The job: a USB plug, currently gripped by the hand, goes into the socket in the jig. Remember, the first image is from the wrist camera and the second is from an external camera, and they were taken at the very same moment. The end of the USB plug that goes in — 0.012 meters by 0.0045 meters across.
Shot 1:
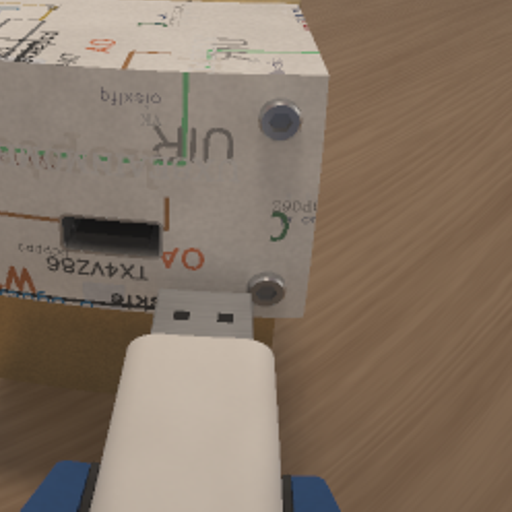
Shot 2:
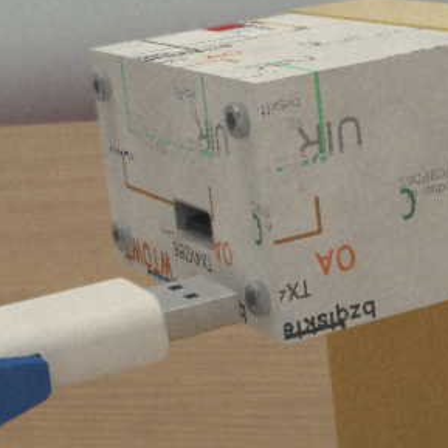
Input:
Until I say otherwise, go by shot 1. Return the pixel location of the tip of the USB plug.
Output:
[204, 303]
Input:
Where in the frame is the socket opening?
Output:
[110, 237]
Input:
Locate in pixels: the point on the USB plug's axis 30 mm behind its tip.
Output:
[190, 480]
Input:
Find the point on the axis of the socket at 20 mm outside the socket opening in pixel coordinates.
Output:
[79, 333]
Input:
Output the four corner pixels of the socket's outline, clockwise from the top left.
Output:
[61, 215], [160, 224], [159, 256], [63, 248]
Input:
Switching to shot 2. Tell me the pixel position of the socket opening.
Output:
[193, 223]
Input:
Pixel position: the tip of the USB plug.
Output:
[221, 297]
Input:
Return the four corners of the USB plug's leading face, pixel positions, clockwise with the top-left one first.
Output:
[201, 273], [239, 292], [242, 323], [205, 303]
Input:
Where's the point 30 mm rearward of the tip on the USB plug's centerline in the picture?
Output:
[20, 349]
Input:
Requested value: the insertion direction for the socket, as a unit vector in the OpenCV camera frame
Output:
[0.89, -0.17, 0.43]
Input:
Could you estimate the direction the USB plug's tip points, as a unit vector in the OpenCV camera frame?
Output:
[0.89, -0.17, 0.43]
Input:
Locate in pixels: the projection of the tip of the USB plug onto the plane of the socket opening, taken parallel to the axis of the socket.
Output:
[237, 293]
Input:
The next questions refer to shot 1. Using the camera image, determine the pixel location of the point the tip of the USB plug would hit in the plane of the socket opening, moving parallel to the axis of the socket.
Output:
[205, 292]
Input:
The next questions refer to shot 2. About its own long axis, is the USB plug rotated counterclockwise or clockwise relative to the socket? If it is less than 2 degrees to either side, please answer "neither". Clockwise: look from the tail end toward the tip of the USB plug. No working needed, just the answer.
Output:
neither
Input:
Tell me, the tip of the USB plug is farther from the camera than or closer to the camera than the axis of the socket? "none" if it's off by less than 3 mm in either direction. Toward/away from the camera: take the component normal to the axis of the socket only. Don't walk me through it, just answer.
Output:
closer
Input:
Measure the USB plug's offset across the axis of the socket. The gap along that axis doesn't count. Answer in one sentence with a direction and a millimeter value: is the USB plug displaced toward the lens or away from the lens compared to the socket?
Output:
It is displaced 9.6 mm toward the lens.
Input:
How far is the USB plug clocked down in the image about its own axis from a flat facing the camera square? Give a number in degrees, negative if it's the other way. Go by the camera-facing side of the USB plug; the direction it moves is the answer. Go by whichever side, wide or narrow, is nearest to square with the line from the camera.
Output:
+19
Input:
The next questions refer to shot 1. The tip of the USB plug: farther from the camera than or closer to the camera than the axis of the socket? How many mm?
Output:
farther, 6.5 mm
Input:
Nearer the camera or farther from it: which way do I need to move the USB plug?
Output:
Nearer the camera.
